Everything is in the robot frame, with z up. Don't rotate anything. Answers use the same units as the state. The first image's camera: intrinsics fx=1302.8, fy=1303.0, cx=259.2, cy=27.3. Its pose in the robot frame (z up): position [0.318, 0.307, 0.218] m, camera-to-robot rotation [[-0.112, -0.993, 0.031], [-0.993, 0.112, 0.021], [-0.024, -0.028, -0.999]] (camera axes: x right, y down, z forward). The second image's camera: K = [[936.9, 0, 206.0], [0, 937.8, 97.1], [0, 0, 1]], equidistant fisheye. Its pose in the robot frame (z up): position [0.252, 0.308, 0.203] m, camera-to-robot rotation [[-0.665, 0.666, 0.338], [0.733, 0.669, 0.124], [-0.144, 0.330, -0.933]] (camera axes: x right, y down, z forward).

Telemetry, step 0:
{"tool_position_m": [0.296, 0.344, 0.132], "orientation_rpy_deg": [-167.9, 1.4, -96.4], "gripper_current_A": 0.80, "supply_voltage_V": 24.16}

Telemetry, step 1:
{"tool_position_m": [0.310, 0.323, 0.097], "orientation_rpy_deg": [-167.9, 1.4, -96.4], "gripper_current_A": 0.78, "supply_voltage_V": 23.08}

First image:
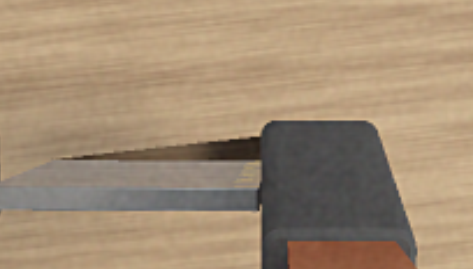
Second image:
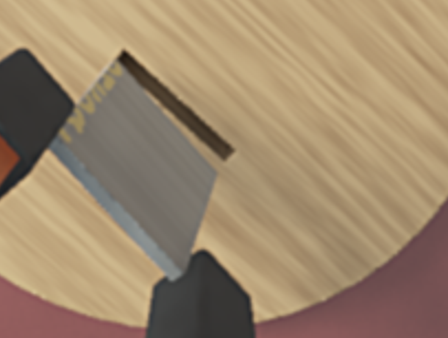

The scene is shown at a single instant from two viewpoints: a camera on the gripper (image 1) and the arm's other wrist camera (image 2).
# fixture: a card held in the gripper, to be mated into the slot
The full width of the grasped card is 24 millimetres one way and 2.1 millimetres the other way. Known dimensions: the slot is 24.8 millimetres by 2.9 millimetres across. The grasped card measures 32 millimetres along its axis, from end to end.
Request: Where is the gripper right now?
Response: [0.310, 0.323, 0.097]

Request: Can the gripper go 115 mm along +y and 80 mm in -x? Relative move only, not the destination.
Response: [-0.080, 0.115, 0.000]
